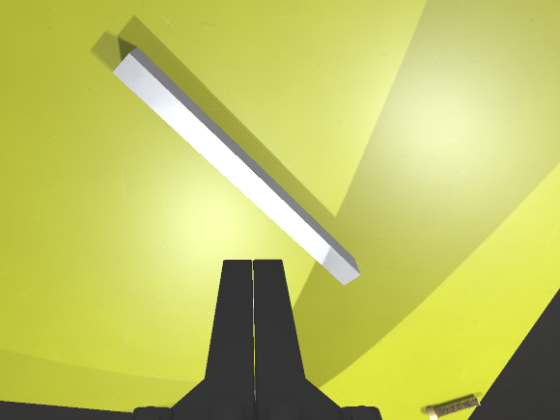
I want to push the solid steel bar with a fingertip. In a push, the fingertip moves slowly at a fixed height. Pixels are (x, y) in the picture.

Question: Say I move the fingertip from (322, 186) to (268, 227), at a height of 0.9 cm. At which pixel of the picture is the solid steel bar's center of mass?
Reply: (253, 180)

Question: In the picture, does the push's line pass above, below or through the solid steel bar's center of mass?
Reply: Below it

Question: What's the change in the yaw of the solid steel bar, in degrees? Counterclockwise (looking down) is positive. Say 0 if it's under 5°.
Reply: -18
